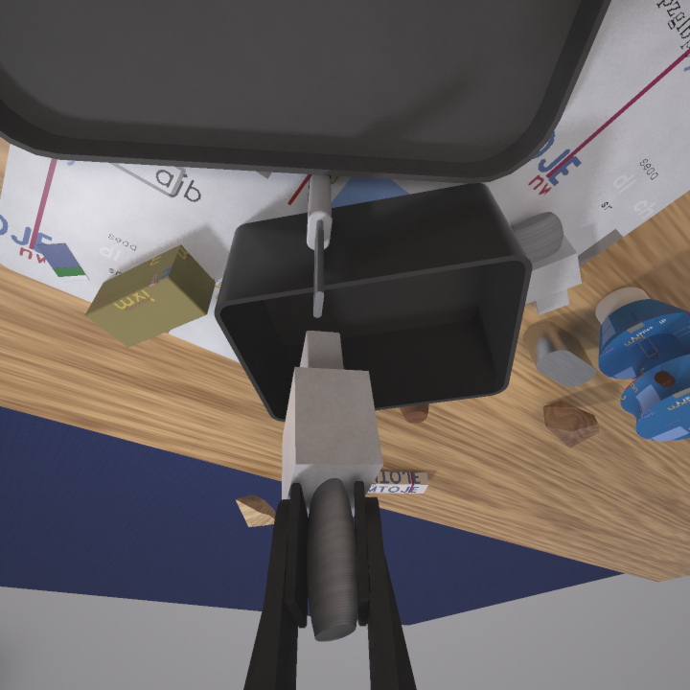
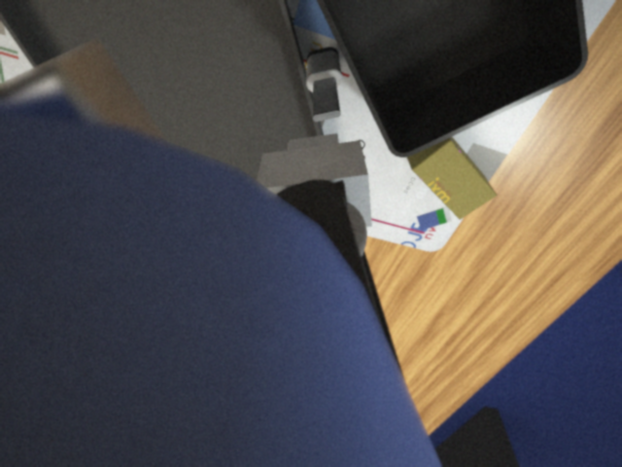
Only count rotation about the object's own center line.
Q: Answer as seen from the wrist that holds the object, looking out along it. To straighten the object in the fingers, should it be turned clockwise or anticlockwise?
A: anticlockwise
